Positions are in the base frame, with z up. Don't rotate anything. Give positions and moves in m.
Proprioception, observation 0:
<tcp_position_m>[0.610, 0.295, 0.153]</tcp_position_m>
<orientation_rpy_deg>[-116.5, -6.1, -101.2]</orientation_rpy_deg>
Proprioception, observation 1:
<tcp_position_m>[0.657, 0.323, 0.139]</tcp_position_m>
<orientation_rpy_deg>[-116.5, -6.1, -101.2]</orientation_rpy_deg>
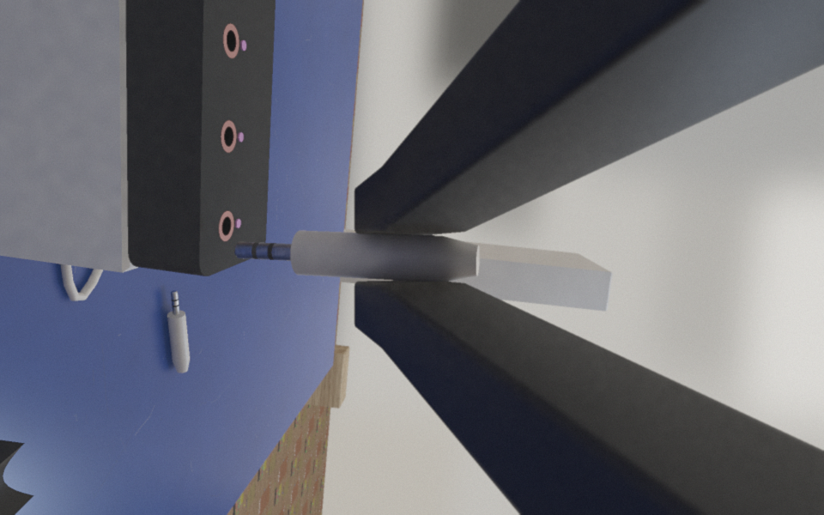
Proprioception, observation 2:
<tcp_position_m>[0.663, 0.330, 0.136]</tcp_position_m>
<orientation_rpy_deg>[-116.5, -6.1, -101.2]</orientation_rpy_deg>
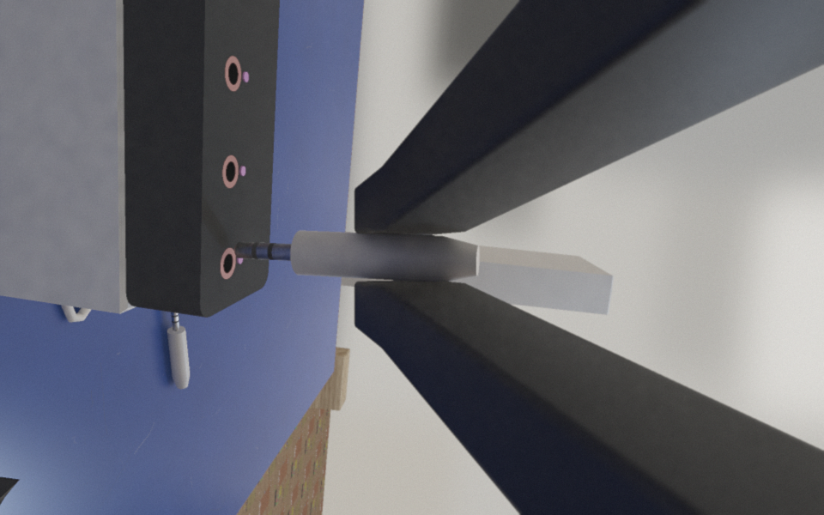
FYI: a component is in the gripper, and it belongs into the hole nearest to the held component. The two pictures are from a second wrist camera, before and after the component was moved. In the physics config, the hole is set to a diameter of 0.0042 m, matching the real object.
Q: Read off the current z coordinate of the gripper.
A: 0.136 m
